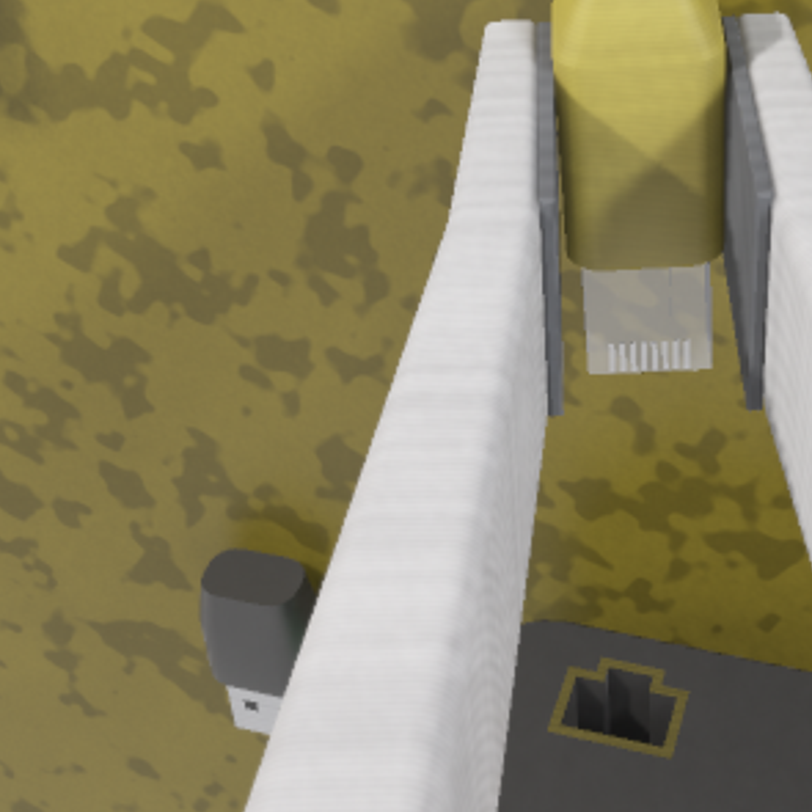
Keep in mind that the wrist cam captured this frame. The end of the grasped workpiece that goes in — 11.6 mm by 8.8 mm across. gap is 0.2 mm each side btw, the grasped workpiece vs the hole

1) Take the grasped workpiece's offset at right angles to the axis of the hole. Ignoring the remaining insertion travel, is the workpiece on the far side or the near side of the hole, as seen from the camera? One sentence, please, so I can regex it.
It is on the near side.

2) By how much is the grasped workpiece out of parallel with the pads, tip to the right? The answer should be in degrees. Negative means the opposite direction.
+2

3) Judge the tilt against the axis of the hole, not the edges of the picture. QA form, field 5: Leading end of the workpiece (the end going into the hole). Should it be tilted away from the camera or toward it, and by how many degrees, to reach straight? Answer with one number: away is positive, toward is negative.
-2°

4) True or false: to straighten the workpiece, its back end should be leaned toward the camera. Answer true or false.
false

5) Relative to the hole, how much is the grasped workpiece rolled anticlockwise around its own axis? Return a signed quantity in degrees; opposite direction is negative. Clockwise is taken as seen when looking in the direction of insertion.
+17

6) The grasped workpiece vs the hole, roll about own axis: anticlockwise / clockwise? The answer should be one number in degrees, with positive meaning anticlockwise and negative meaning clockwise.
+17
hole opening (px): [618, 711]
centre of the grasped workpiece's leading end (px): [648, 349]
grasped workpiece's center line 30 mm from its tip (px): [638, 90]
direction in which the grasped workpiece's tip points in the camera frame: [0.06, 0.82, 0.56]
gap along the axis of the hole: 53.9 mm
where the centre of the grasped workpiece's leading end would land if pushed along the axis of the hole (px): [647, 717]
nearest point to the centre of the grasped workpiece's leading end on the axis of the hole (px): [613, 344]
